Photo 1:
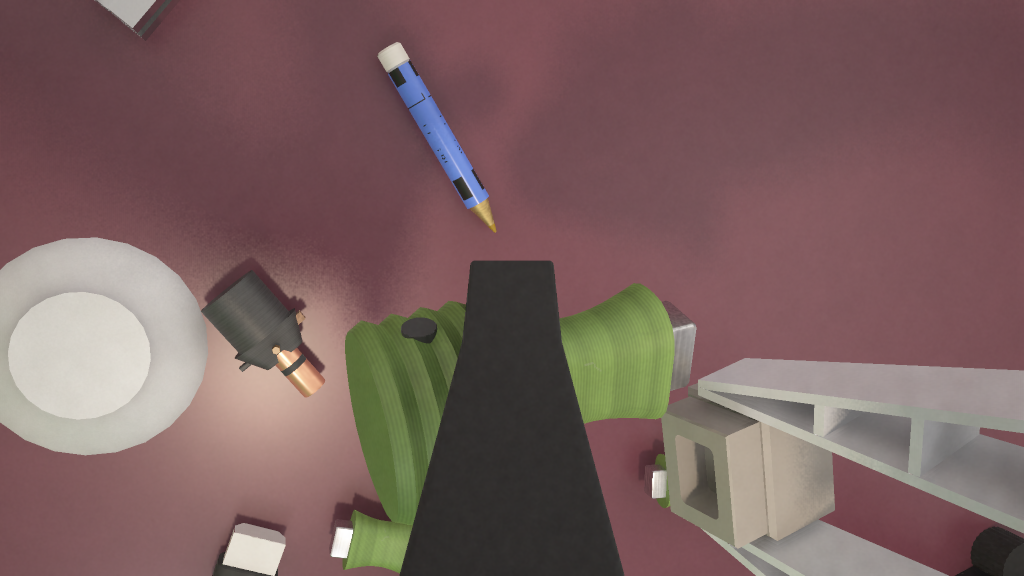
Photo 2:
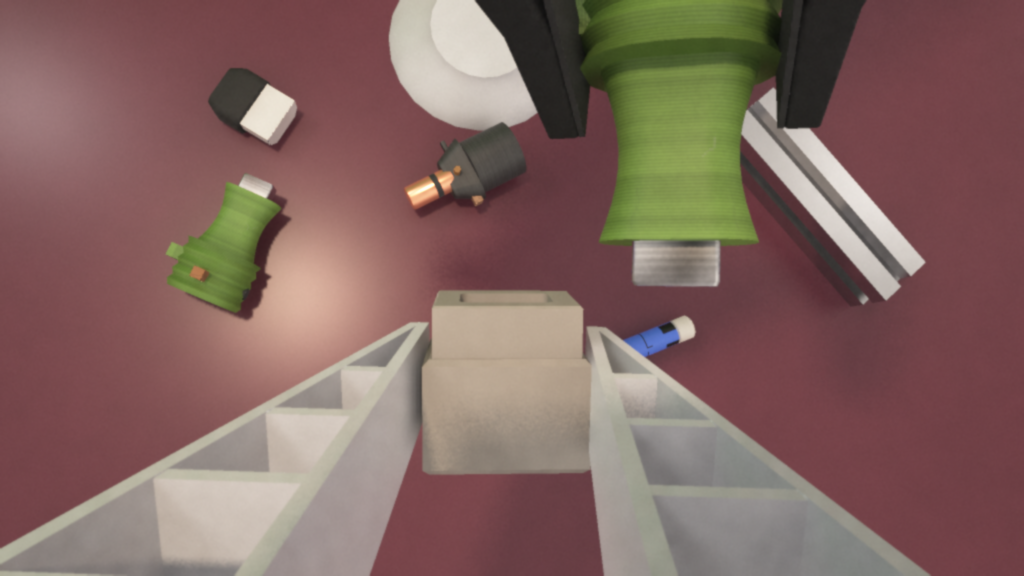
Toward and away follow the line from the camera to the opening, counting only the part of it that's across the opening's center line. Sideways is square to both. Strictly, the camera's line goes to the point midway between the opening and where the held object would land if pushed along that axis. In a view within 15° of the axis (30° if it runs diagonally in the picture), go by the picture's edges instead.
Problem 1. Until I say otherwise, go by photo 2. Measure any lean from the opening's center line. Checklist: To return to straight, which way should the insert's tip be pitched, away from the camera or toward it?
The tip should be pitched 8° away from the camera.
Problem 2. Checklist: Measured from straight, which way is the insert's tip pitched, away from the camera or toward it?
The tip is pitched 8° toward the camera.
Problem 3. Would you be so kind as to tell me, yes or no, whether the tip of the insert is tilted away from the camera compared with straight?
No
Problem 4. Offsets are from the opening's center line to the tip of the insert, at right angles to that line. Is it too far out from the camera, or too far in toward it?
Too far out from the camera, 3.6 mm.
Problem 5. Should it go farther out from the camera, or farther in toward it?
Farther in toward the camera, 3.6 mm.
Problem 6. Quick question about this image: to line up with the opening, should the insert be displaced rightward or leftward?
It should be displaced leftward.
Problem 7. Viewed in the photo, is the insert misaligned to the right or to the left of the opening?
Right
